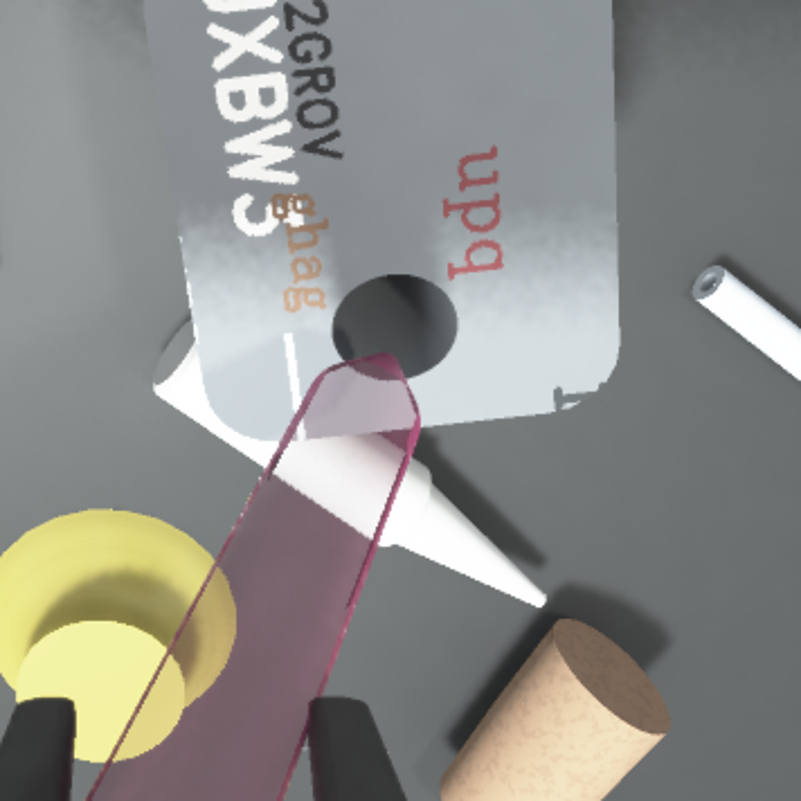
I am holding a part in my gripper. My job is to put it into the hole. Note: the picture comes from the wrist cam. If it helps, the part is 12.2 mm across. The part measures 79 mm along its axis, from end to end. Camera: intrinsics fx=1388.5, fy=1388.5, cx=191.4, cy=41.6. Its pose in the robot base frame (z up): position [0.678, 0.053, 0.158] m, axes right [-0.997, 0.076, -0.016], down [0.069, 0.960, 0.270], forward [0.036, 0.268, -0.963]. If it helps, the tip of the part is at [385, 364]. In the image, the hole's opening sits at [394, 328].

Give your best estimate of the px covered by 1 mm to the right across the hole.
8.6
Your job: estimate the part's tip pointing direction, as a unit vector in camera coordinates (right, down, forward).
[0.34, -0.26, 0.90]
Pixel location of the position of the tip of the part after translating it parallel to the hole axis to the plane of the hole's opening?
[376, 322]
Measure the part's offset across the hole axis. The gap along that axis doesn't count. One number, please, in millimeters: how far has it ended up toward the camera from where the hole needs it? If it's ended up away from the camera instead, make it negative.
+1.3 mm
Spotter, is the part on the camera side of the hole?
Yes
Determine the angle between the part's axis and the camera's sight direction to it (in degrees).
31°
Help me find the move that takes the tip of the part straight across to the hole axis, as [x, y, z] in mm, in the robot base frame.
[-2.1, 1.0, -0.1]
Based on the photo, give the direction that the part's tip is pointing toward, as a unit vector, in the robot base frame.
[-0.33, 0.02, -0.95]
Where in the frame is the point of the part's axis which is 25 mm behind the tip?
[328, 488]
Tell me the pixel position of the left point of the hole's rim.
[333, 340]
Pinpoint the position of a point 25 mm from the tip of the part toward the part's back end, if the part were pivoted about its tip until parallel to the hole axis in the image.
[419, 521]
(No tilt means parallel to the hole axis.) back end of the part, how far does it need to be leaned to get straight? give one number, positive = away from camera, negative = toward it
+11°
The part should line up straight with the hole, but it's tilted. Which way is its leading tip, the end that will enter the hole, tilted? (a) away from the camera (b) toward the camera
a
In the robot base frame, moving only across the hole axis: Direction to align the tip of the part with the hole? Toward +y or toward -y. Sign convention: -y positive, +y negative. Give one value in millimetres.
-1.0
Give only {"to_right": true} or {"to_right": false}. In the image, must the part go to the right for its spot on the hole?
{"to_right": true}
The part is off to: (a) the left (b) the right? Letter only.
a
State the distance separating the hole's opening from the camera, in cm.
16.8 cm
